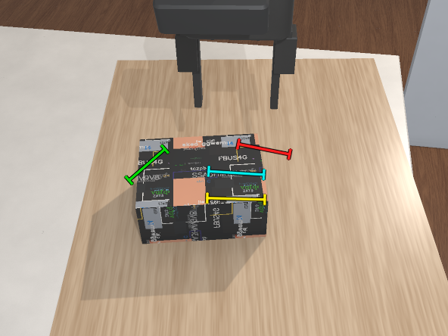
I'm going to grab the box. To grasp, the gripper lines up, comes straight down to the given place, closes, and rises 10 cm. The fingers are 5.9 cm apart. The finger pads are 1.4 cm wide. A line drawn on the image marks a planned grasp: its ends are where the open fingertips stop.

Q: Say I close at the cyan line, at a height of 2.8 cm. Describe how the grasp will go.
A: A finger hits the box on the way in.
